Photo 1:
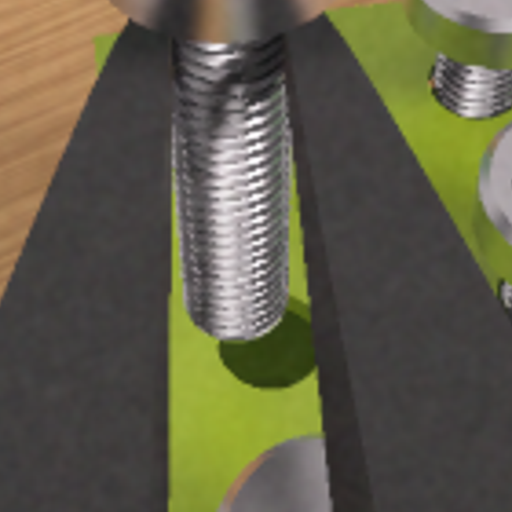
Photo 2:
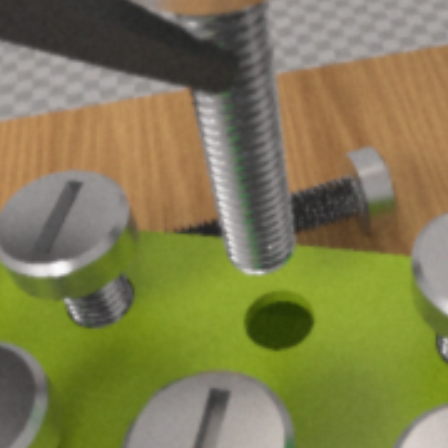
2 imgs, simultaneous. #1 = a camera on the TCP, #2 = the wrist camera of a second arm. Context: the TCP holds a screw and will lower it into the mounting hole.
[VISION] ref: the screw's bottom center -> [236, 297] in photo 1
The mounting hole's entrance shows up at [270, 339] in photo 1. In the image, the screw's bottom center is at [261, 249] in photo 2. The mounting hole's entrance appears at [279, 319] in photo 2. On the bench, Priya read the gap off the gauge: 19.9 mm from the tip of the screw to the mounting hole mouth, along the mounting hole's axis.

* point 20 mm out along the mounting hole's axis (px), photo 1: [272, 271]
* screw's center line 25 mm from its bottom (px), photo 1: [232, 197]
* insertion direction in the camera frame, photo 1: [0.00, 0.72, 0.70]
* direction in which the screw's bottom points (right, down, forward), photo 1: [0.01, 0.73, 0.69]
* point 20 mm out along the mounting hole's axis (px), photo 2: [270, 271]
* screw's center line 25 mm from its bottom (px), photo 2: [248, 173]
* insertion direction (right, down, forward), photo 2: [0.06, 0.64, 0.77]
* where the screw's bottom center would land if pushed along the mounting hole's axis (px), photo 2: [270, 297]
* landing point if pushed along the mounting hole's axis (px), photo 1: [236, 364]
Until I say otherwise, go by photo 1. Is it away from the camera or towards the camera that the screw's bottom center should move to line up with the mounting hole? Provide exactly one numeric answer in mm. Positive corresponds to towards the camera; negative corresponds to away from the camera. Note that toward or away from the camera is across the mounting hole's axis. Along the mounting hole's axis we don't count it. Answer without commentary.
-4
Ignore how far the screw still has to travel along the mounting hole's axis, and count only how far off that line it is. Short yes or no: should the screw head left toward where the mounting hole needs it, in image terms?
No
